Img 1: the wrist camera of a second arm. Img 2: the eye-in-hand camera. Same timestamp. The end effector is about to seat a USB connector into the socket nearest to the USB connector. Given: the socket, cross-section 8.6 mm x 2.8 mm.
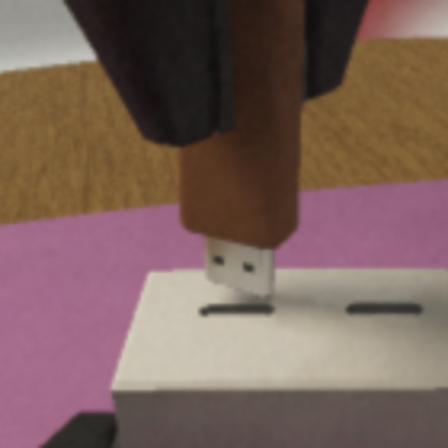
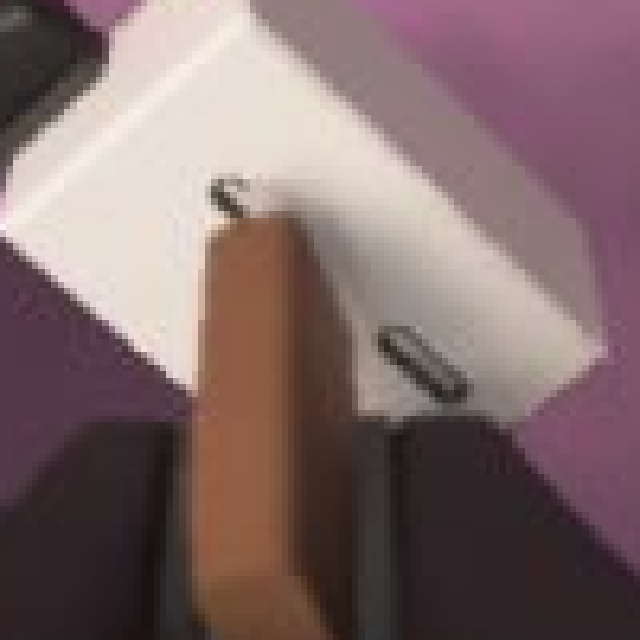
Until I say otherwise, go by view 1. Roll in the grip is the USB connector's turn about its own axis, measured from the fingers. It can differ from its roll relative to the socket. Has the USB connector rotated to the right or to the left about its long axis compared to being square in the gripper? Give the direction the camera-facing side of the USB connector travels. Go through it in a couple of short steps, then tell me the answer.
Across its tip, its midline runs from [207, 276] to [272, 293]
Square in the fingers, that would run from [214, 271] to [265, 299]
So it's rolled about 18° to the right
Answer: Right
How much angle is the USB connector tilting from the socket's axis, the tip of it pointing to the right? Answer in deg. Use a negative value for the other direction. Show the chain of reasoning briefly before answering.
Tip at [239, 285]
30 mm back along its center line: [238, 19]
If it were straight, that would be at [222, 17]
The difference has a component of 15.3 px to the right
At about 10.43 px/mm, that's 15.3 / 10.43 = 1.5 mm
Its rear end leans asin(1.5 / 30) = 3° that way, so its tip points to the left
Answer: -3
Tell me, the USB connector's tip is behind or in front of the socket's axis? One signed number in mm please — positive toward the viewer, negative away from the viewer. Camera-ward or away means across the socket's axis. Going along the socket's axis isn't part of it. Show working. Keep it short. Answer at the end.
View 1: tip at [239, 285], socket at [236, 310]
View 2: tip at [282, 225], socket at [260, 221]
Let g be the gap along the axis, d the offset away from view 1's camera, and s the offset to the right in view 1
s ≈ 0.5 mm
In view 1 it looks 2.8 mm out along the axis: 0.86 g + 0.51 d = 2.8
In view 2 it looks 0.2 mm out along the axis: 0.52 g - 0.69 d + 0.49 s = 0.2
Solving: g = 2.2 mm, d = 1.7 mm
Answer: -1.7
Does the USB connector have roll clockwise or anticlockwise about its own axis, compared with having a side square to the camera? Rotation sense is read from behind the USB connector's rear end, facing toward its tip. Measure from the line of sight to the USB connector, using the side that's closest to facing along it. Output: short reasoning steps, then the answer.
Across its tip, its midline runs from [207, 276] to [272, 293]
Square to the camera, that would run from [202, 285] to [276, 284]
So it's rolled about 28° clockwise
Answer: Clockwise
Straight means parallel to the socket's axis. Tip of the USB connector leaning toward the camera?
No
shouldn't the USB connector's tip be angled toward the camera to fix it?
yes
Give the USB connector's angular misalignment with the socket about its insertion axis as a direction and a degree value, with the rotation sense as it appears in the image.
clockwise 23 deg
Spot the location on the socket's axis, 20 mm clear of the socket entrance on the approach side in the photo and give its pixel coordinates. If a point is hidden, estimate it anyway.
[224, 139]
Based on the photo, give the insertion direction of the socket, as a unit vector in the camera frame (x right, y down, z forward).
[0.01, 0.81, 0.59]
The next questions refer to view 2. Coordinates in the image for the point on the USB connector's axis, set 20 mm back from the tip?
[279, 427]
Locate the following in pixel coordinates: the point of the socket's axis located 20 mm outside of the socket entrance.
[248, 403]
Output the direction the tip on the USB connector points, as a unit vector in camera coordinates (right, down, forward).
[-0.01, -0.62, 0.79]
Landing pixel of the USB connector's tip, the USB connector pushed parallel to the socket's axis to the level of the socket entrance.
[283, 208]
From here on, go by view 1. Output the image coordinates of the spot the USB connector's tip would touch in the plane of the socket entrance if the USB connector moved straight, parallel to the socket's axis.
[240, 302]
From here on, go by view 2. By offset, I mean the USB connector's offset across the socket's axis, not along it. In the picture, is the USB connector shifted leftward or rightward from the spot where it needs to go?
It's shifted rightward.
